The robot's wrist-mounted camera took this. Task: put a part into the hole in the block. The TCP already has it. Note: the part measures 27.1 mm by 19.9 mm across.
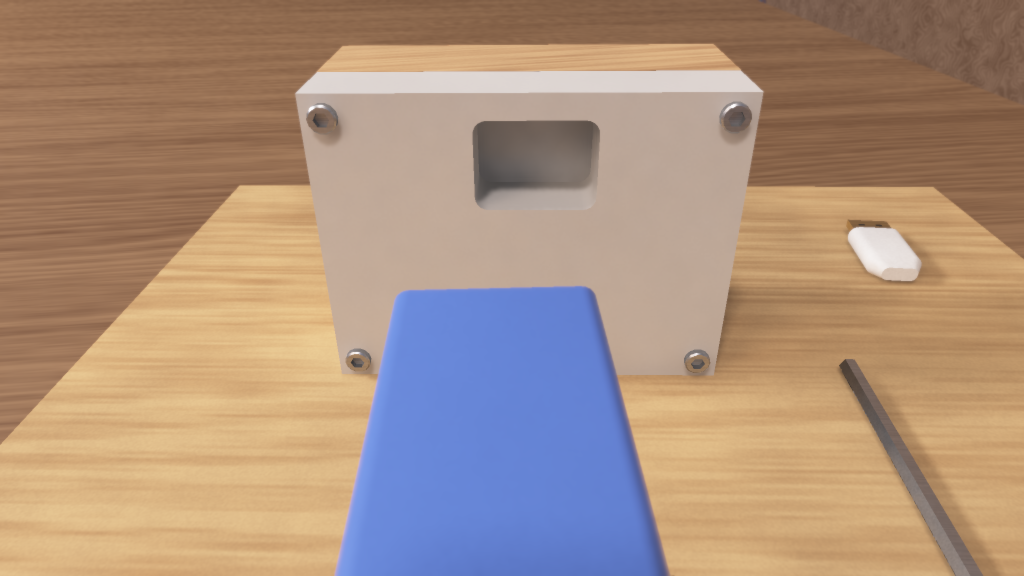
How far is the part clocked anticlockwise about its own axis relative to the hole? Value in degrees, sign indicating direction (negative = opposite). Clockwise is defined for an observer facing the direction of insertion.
0
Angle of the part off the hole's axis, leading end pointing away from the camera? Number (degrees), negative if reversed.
1
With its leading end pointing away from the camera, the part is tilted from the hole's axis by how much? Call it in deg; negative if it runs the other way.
1
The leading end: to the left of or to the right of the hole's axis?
left
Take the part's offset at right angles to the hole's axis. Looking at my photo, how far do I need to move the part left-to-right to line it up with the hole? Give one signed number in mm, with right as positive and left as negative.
+6.5 mm
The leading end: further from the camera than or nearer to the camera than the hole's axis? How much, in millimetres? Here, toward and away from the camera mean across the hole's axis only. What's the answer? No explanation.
nearer, 2.4 mm
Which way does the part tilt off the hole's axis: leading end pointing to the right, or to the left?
left
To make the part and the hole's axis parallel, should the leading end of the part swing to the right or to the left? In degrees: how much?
right, 3°
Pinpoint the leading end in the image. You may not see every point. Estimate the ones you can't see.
(496, 346)
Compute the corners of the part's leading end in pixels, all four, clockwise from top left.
(399, 292), (590, 287), (584, 396), (410, 401)
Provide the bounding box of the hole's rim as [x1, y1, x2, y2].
[471, 120, 601, 210]
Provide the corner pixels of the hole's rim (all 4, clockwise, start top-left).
(471, 120), (601, 120), (595, 210), (475, 210)
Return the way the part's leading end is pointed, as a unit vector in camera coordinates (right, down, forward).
[-0.03, -0.50, 0.86]
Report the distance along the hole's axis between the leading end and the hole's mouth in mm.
75.7 mm
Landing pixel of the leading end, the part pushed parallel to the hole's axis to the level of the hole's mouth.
(508, 156)
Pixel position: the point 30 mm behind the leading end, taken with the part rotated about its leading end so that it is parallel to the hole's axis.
(486, 515)
